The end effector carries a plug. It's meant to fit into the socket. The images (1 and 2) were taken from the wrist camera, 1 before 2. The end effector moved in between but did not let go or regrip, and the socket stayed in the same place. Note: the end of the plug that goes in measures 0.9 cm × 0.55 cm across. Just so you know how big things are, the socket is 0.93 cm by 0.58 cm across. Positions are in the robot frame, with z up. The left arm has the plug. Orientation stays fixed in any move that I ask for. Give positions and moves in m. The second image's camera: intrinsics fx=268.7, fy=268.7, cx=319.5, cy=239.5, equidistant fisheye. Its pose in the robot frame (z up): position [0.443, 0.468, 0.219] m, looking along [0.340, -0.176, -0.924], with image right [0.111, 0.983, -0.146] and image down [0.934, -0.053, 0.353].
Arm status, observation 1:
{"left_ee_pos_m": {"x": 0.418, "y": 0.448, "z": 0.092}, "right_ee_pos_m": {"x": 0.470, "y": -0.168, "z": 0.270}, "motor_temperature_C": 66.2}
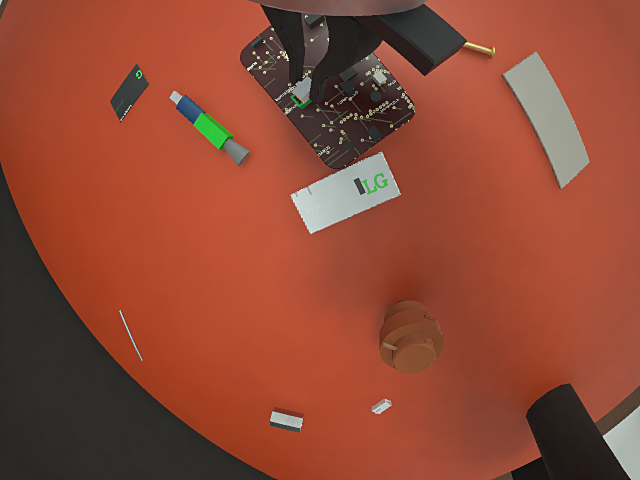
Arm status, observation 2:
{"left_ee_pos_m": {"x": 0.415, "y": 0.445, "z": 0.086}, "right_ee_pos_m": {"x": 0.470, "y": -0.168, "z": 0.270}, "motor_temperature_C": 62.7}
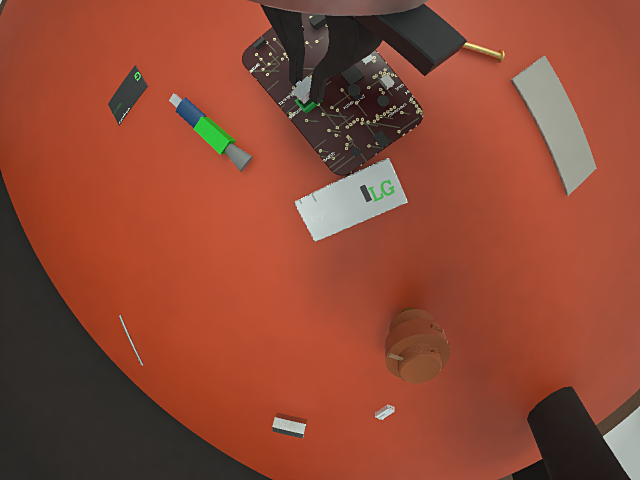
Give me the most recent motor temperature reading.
62.7 C
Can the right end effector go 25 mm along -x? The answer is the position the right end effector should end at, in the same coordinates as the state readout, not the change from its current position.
{"x": 0.445, "y": -0.168, "z": 0.270}
